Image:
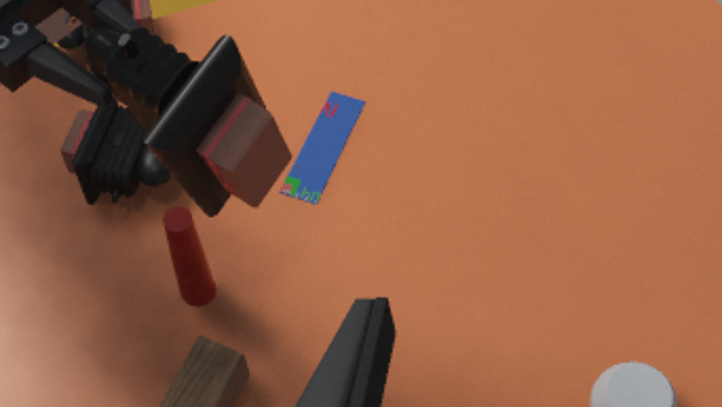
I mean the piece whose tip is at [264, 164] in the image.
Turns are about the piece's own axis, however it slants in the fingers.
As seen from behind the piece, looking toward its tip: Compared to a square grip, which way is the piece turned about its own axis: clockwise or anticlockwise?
clockwise
